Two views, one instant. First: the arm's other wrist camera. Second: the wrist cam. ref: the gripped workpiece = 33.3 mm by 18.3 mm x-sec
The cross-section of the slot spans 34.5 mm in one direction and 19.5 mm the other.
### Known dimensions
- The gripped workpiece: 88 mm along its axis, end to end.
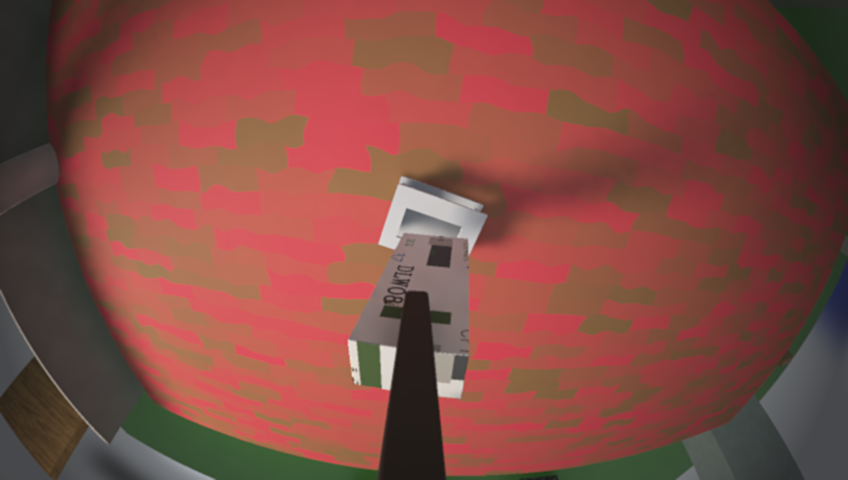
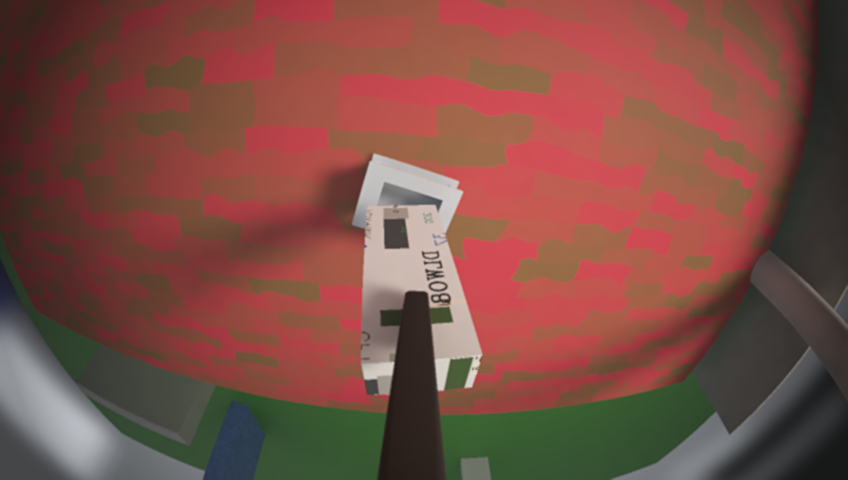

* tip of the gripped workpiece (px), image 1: (434, 251)
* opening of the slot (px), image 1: (429, 232)
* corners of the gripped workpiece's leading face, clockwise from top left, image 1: (403, 232), (468, 238), (464, 270), (403, 264)
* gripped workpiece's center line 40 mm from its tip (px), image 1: (425, 290)
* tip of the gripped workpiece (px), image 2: (401, 221)
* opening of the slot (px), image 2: (408, 206)
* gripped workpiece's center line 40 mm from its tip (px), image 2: (407, 273)
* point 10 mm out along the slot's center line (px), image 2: (408, 213)
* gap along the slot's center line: 22 mm
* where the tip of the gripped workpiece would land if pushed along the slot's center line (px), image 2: (402, 204)
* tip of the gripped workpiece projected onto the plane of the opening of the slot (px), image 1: (434, 234)
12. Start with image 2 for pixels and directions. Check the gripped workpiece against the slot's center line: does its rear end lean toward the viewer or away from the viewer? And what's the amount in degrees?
away, 5°
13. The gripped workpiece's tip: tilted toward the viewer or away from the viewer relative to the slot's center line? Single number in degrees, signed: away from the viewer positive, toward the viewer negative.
-5
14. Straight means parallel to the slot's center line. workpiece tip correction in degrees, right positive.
6
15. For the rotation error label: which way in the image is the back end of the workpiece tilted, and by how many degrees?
Right, 6°
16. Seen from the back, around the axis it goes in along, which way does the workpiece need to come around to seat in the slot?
Clockwise
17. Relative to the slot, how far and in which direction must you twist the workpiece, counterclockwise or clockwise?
Twist it 17° clockwise.
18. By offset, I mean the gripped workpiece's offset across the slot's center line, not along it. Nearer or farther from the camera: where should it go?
farther
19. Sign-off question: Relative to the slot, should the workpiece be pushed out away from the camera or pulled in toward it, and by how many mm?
Out away from the camera, 1 mm
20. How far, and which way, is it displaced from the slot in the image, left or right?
3 mm left
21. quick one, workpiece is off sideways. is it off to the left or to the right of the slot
to the left
